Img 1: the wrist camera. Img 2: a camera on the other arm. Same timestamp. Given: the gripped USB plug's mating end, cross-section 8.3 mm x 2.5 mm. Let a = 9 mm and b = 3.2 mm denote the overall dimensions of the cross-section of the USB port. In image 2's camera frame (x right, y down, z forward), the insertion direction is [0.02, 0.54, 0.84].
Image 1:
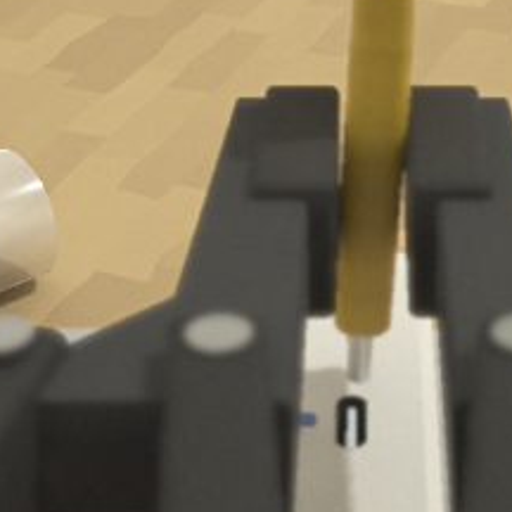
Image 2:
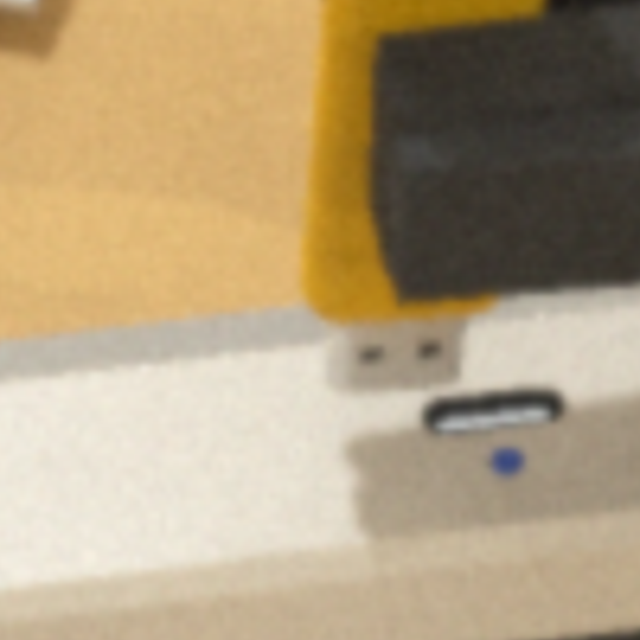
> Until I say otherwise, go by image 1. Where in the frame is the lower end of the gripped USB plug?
(358,360)

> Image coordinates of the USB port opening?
(351,421)

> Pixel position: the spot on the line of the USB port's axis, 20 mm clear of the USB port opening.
(350,243)

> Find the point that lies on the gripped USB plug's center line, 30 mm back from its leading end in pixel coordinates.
(376,99)

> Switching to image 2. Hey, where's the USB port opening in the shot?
(493,410)

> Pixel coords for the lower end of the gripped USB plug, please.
(392,380)

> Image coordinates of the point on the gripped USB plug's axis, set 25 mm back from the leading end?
(428,44)

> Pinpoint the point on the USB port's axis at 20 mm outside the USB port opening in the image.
(509,165)

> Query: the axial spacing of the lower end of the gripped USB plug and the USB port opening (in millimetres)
3 mm

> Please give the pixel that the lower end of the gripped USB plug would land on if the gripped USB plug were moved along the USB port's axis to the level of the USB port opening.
(391,415)

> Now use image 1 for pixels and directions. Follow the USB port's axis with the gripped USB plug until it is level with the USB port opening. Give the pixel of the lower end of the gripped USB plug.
(358,385)

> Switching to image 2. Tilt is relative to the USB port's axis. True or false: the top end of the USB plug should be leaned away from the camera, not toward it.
False

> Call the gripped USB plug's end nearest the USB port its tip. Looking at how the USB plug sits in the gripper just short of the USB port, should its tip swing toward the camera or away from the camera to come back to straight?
Its tip should swing 4° away from the camera.

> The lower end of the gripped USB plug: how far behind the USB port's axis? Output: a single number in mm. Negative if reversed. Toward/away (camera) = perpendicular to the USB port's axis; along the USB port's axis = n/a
-1

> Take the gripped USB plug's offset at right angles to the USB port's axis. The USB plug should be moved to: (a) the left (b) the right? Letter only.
b

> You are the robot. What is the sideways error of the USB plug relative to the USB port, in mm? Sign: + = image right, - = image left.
-6 mm

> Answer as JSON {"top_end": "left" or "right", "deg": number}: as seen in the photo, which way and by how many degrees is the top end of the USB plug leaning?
{"top_end": "right", "deg": 3}
